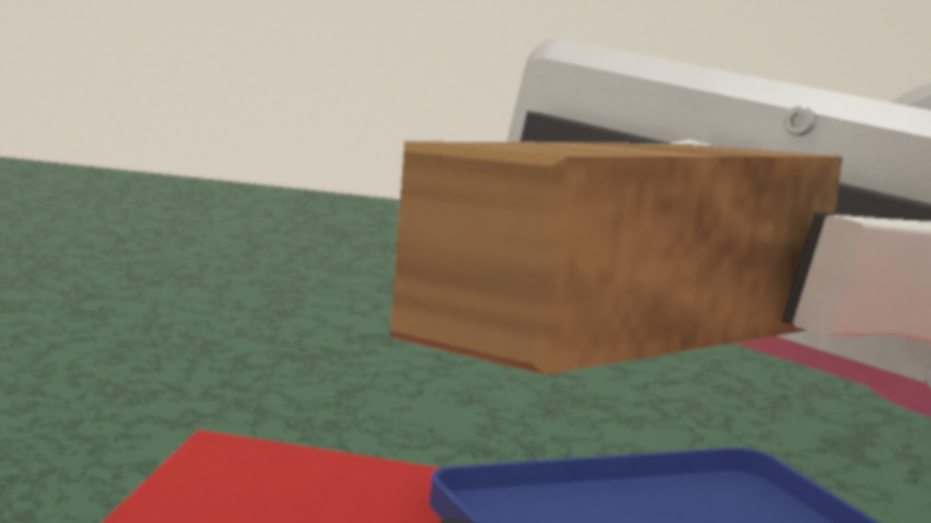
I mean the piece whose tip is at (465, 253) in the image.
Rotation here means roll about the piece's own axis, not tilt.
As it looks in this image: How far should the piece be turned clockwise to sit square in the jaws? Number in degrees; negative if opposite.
8
